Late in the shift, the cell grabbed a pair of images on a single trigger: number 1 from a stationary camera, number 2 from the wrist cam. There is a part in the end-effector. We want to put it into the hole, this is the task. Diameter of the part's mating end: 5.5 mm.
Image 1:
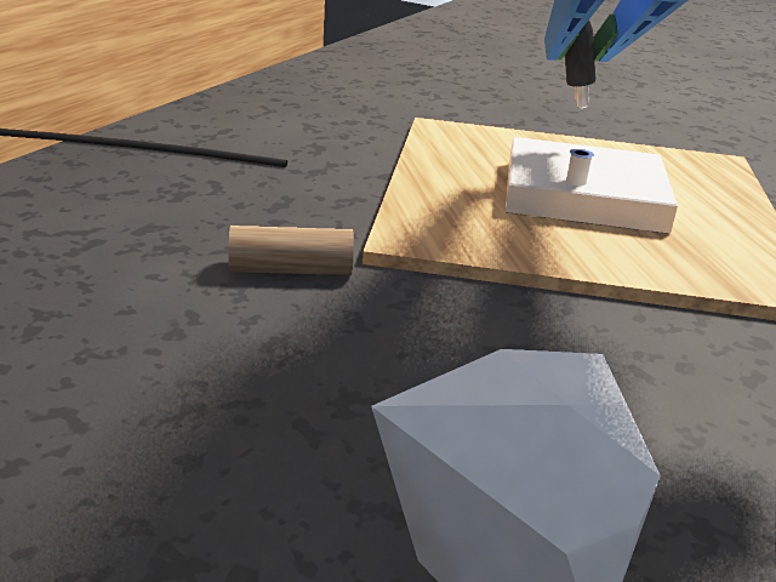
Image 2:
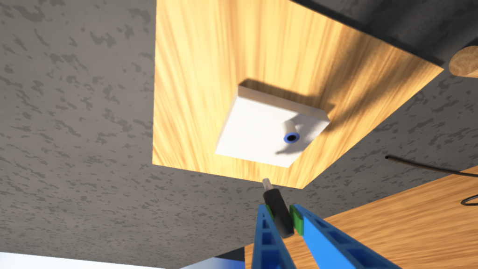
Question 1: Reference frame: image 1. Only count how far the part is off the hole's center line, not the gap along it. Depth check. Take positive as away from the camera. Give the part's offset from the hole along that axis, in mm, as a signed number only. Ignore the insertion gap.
+38.6

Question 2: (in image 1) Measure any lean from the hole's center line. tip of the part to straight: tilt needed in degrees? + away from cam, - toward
-5.1°

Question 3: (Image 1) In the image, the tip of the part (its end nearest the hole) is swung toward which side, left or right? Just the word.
right

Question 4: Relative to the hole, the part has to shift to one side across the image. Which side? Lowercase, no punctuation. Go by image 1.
right

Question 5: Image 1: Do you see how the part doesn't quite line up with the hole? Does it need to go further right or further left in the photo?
It needs to go further right.
